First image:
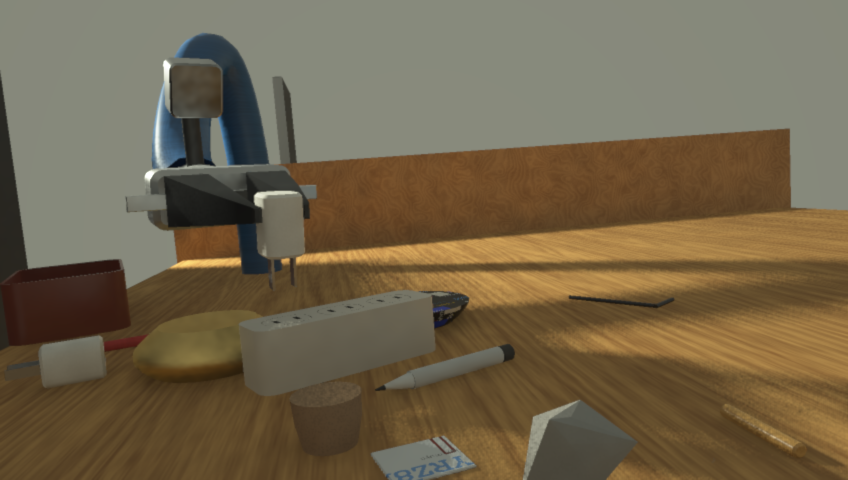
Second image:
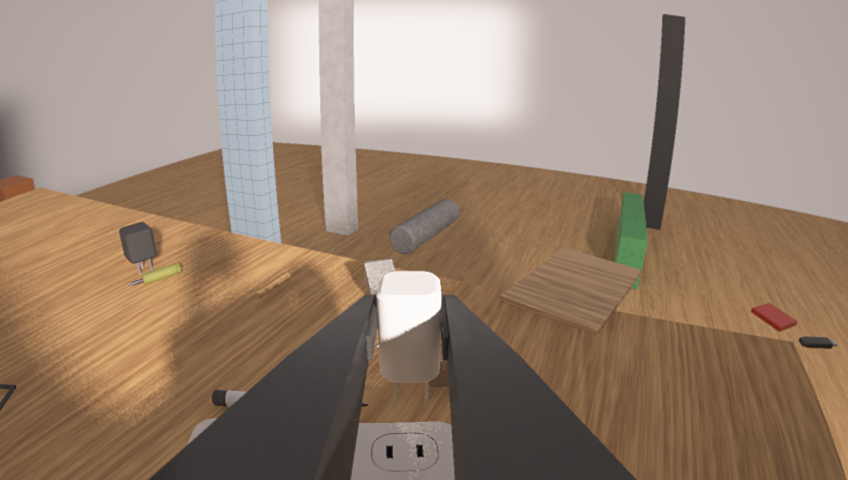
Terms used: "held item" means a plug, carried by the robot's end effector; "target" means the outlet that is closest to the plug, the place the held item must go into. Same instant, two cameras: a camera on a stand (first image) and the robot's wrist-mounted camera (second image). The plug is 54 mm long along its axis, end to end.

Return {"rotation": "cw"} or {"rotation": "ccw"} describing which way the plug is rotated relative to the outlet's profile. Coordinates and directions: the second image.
{"rotation": "cw"}

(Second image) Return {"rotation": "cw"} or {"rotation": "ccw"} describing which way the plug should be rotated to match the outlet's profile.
{"rotation": "ccw"}

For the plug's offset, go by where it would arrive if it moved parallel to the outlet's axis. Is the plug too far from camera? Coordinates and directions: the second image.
Yes

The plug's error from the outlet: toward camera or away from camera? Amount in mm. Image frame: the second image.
Away from camera, 8 mm.

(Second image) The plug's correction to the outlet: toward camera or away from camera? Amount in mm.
Toward camera, 8 mm.

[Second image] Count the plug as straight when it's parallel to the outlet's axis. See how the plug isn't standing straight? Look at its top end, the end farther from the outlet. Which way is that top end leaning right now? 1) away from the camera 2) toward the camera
1

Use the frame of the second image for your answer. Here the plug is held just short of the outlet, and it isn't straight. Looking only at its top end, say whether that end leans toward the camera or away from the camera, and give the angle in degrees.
Away from the camera, 5°

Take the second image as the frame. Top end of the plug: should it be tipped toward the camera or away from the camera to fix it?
toward

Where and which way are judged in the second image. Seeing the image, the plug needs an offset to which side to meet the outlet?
The left

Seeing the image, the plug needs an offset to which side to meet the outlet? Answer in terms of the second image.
The left
